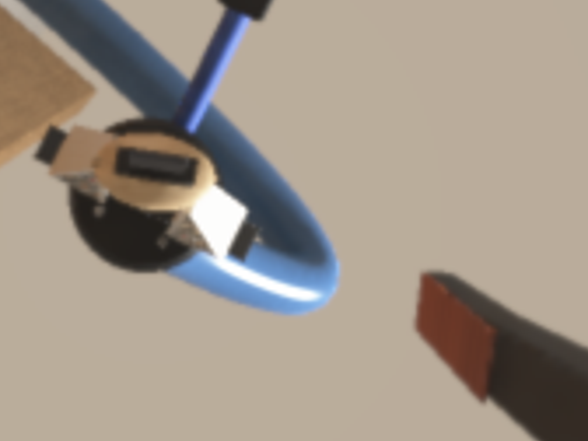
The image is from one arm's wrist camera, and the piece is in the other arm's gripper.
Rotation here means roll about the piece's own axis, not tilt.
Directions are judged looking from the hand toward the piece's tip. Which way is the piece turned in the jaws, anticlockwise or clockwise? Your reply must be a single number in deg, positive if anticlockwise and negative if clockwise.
-17
